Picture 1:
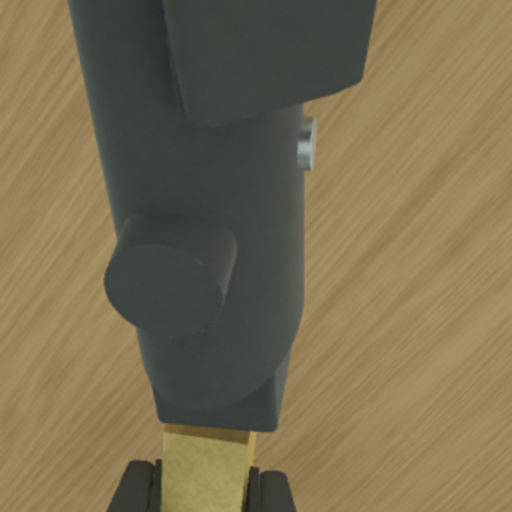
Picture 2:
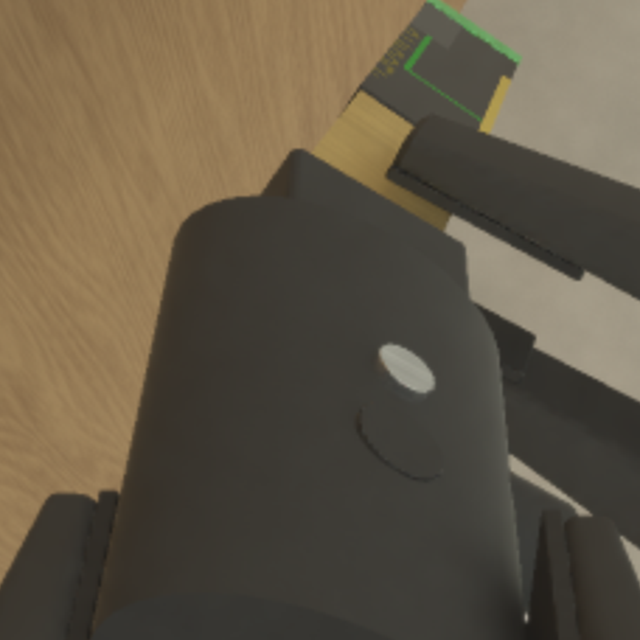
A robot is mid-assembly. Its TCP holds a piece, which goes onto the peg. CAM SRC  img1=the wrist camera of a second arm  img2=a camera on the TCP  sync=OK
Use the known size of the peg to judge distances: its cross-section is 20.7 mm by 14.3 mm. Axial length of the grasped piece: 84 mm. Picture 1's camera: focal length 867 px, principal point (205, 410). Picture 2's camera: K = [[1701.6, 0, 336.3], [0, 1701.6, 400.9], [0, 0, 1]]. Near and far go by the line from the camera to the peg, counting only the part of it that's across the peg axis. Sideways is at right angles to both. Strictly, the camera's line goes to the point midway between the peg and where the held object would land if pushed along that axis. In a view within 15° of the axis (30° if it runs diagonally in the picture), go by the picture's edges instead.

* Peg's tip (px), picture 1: (215, 402)
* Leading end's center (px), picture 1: (229, 370)
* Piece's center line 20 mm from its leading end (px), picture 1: (220, 280)
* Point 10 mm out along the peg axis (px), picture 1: (219, 355)
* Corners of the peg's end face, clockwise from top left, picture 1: (186, 365), (262, 376), (247, 444), (163, 432)
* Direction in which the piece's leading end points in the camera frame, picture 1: [0.09, 0.65, 0.75]
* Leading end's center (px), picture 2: (341, 253)
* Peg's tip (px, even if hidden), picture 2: (341, 248)
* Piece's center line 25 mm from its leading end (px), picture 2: (336, 361)
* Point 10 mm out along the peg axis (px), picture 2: (328, 271)
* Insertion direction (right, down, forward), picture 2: [0.17, -0.37, 0.91]
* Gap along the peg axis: 7.3 mm
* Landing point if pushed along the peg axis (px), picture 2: (351, 237)
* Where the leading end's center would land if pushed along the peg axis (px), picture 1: (226, 405)
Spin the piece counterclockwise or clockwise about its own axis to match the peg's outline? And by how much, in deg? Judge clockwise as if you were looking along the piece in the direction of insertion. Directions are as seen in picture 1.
1.4° counterclockwise
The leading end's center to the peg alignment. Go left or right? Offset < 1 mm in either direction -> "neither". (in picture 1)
Left
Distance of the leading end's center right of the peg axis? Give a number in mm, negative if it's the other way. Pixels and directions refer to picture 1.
2.0
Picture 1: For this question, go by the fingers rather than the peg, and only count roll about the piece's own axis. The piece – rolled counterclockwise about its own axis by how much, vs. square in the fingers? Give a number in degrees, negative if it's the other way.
-30.7
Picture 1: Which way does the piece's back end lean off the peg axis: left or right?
Left
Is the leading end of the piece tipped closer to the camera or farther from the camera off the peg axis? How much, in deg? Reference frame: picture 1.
13.2° farther
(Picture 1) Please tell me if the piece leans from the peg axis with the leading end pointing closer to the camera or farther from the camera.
Farther
